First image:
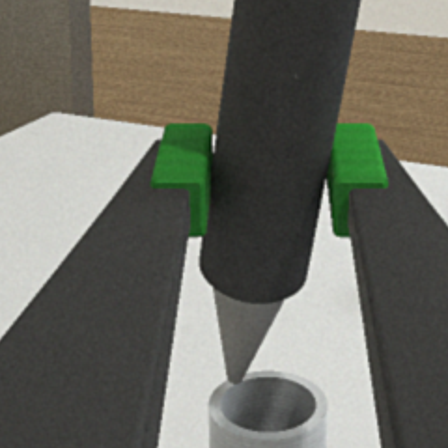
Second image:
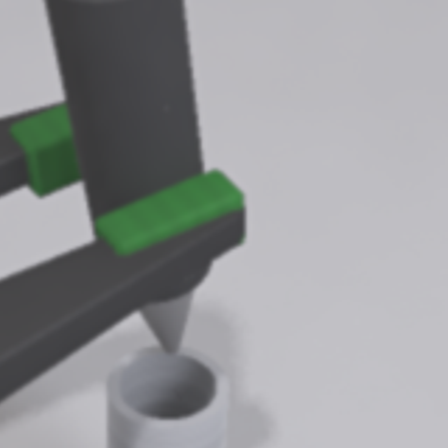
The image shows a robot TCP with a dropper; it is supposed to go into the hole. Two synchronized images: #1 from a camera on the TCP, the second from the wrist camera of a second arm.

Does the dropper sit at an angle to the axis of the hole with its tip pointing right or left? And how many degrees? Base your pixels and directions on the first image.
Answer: 7.4° left
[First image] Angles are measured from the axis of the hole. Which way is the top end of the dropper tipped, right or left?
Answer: It's tipped right.
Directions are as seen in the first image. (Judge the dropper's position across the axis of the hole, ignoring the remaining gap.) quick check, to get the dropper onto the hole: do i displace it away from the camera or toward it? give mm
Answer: toward the camera, 3.0 mm
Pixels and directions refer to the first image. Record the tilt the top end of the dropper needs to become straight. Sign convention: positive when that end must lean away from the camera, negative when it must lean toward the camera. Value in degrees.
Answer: 13.2°
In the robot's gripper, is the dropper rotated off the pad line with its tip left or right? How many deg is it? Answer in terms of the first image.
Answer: 8.0° left
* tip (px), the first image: (234,378)
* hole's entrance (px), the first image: (268,403)
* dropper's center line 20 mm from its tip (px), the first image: (255,249)
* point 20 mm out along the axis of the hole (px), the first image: (269,251)
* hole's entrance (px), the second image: (167,385)
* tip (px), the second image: (171,347)
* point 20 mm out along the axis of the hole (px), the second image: (173,253)
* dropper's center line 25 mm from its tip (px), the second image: (149,214)
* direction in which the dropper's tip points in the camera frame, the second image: [0.14, 0.50, 0.86]
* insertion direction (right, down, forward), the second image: [0.01, 0.69, 0.73]
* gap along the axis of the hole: 1.6 mm
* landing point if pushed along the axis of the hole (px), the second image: (171,357)
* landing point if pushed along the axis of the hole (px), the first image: (234,389)
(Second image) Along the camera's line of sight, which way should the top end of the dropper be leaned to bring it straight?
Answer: Away from the camera
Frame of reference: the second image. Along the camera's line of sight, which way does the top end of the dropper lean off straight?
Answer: Toward the camera
